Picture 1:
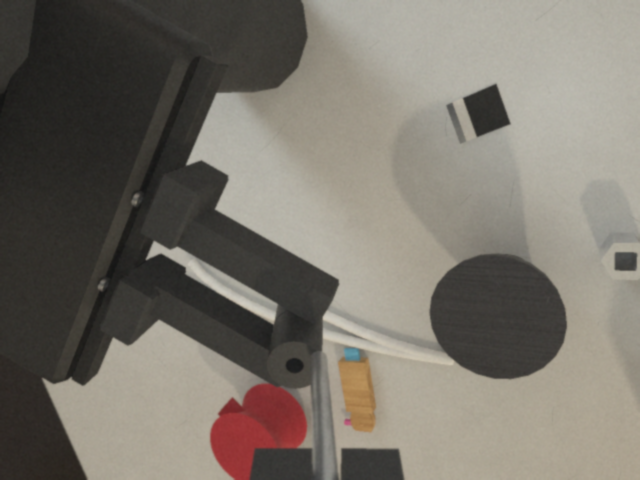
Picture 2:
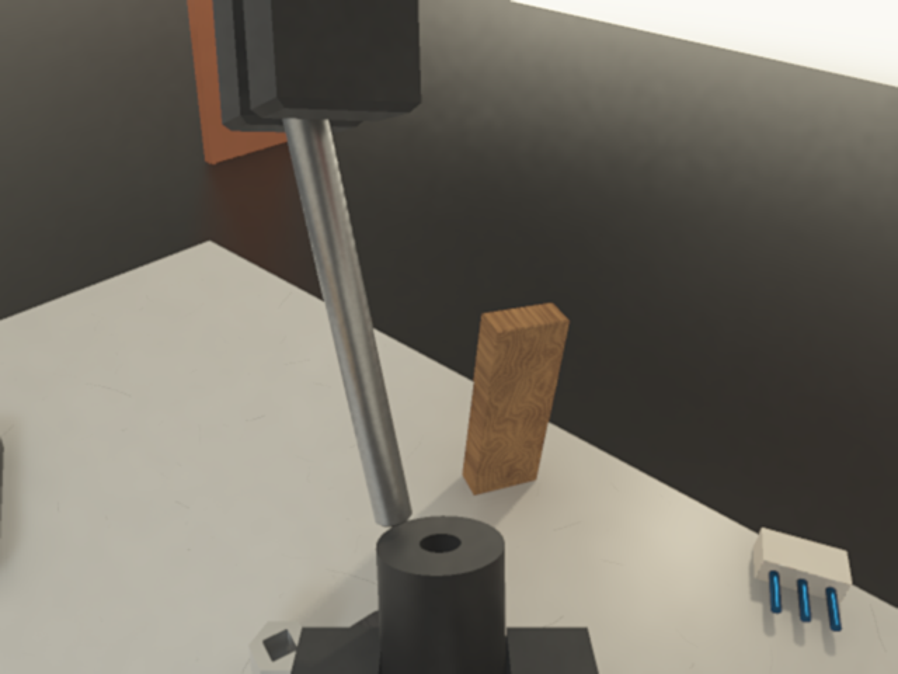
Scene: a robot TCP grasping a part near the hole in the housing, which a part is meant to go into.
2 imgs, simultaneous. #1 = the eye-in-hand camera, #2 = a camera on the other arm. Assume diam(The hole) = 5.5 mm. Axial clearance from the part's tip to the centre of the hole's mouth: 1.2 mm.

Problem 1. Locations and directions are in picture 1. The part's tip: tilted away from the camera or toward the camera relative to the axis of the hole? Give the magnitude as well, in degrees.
9.4 deg away
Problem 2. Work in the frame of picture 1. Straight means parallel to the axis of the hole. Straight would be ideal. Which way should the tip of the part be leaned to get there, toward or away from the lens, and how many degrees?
Toward the lens, 9.4°
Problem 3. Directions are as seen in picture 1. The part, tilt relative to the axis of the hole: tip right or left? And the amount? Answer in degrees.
1.5 deg left
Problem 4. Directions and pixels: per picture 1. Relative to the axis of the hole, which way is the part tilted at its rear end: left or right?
Right
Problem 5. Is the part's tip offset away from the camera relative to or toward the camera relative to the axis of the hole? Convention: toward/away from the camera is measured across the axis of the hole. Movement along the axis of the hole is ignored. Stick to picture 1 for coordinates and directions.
Toward
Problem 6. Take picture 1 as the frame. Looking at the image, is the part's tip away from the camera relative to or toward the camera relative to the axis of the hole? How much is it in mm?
4 mm toward
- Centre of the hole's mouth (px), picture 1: (294, 365)
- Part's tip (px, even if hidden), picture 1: (318, 358)
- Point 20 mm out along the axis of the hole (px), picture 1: (290, 409)
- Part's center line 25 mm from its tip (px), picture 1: (321, 401)
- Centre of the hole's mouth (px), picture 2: (440, 543)
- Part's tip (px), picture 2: (394, 519)
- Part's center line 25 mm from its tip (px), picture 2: (355, 343)
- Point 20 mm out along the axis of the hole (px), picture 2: (436, 393)
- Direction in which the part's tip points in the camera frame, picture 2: [0.18, 0.96, 0.22]
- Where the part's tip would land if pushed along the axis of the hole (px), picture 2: (394, 527)
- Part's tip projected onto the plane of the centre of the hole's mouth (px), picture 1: (318, 356)
